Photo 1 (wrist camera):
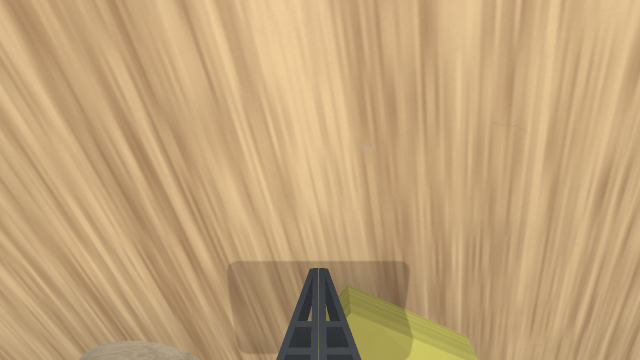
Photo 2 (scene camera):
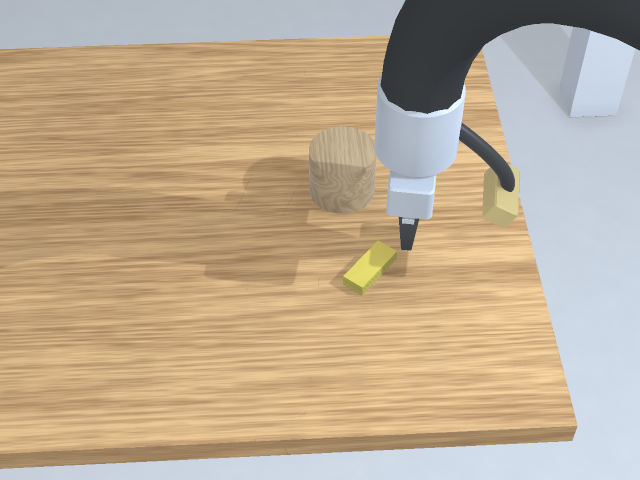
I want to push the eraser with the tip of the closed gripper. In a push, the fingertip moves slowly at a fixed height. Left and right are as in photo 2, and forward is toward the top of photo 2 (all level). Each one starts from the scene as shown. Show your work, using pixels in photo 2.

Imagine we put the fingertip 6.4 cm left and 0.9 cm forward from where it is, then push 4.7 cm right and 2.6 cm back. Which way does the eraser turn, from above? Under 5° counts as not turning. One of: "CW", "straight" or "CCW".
Center of mass: [370, 267]
Path: [342, 241] to [390, 261]
Looking along the push, its line passes 1.6 cm left of the center of mass.
Pushing on the left turns it clockwise.
Answer: CW

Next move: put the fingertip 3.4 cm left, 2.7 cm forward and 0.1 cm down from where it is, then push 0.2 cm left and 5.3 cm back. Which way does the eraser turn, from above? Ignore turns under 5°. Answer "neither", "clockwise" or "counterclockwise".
Center of mass: [370, 267]
Path: [371, 228] to [371, 269]
Looking along the push, its line passes 0.1 cm left of the center of mass.
The fingertip meets that side 55° from head-on, so it slides along it, and the force ends up left of the center of mass.
That turns it clockwise.
Answer: clockwise

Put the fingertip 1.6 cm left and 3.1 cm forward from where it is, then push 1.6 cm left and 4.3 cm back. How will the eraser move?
Center of mass: [370, 267]
Path: [389, 225] to [374, 257]
The line of the push goes through the center of mass.
That leaves almost no lever to turn it.
Answer: It slides along with almost no turn.

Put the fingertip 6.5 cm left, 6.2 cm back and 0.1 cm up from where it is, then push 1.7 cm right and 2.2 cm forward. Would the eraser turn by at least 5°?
Center of mass: [370, 267]
Path: [341, 296] to [359, 278]
The line of the push goes through the center of mass.
That leaves almost no lever to turn it.
Answer: No

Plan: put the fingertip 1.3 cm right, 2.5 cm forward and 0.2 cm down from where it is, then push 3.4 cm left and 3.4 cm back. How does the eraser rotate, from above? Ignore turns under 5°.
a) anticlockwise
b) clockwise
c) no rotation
Center of mass: [370, 267]
Path: [417, 230] to [385, 256]
The line of the push goes through the center of mass.
That leaves almost no lever to turn it.
Answer: c

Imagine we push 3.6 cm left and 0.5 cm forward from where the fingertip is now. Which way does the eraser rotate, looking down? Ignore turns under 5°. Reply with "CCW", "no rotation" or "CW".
Center of mass: [370, 267]
Path: [406, 247] to [370, 244]
Looking along the push, its line passes 3.0 cm right of the center of mass.
Pushing on the right turns it counterclockwise.
Answer: CCW
